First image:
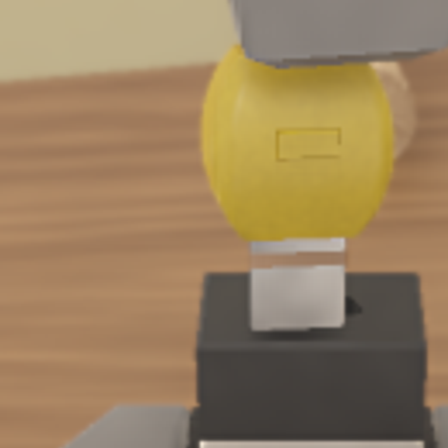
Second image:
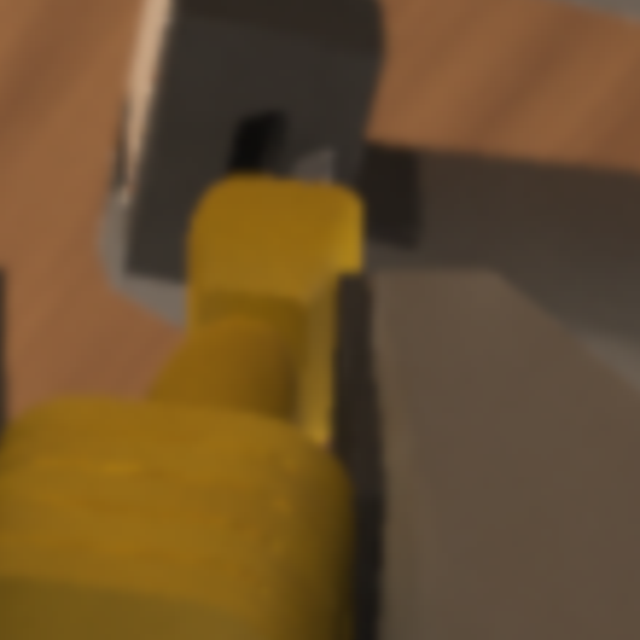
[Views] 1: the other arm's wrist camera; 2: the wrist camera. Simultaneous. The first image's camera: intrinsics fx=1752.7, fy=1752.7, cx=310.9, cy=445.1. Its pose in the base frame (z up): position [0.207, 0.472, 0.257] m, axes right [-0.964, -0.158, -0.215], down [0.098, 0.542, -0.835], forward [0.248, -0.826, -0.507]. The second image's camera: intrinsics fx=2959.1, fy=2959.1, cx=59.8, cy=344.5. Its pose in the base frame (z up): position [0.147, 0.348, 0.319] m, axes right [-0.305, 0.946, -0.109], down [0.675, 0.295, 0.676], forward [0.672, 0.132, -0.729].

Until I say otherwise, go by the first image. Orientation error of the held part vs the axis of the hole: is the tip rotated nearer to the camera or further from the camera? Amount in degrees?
11° nearer

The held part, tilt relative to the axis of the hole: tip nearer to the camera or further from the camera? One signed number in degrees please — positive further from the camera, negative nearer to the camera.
-11

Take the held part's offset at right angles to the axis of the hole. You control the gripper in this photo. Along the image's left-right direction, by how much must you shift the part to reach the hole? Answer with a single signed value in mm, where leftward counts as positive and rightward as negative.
-1 mm

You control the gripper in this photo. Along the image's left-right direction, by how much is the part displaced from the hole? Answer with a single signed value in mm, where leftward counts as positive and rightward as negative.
+1 mm

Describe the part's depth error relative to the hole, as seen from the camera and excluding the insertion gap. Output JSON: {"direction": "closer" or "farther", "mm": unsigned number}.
{"direction": "closer", "mm": 3}

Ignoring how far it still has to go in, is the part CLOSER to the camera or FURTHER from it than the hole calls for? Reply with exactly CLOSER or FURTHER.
CLOSER

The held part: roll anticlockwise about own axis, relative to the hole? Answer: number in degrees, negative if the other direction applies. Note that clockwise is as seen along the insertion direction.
10

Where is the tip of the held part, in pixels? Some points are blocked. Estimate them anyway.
[295, 324]

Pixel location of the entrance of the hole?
[311, 305]

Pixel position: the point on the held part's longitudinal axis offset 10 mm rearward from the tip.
[296, 168]

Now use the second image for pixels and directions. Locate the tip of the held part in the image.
[314, 201]

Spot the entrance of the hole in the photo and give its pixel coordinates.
[252, 168]

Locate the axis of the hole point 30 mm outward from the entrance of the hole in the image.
[263, 515]

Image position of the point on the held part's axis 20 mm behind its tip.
[239, 397]

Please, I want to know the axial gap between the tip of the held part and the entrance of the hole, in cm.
0.0

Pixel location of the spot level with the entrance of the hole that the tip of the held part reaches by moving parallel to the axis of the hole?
[313, 198]

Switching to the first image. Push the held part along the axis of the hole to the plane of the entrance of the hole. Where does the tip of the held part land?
[295, 330]

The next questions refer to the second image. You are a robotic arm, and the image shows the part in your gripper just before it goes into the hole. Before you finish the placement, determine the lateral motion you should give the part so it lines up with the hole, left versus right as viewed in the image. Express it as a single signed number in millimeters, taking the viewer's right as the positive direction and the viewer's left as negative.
-3 mm

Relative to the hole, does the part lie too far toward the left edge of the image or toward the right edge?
It lies too far toward the right edge.

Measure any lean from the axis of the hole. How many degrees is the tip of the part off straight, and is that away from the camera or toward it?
3°, away from the camera
